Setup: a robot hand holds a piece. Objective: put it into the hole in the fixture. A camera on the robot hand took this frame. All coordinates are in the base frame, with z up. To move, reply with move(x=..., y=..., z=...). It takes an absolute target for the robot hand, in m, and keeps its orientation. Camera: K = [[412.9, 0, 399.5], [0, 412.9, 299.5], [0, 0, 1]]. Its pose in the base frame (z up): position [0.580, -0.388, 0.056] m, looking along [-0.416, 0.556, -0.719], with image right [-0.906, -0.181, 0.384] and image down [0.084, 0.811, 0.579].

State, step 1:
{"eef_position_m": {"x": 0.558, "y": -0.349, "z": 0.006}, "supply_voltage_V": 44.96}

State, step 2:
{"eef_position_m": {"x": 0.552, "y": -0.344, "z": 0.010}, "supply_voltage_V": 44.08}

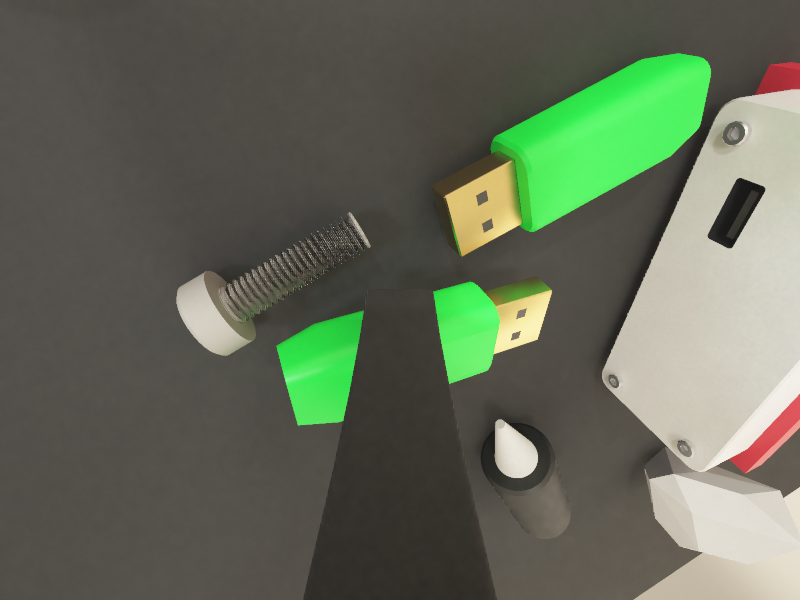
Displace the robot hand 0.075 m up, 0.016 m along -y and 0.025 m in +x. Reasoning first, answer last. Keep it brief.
Now at {"x": 0.552, "y": -0.344, "z": 0.010}
Move by {"x": 0.025, "y": -0.016, "z": 0.075}
x: 0.552 + 0.025 = 0.577
y: -0.344 - 0.016 = -0.360
z: 0.010 + 0.075 = 0.085
Final answer: move(x=0.577, y=-0.360, z=0.085)
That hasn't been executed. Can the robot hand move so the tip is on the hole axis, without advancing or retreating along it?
move(x=0.554, y=-0.355, z=0.012)
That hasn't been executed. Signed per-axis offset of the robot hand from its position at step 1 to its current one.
{"x": -0.006, "y": 0.005, "z": 0.004}
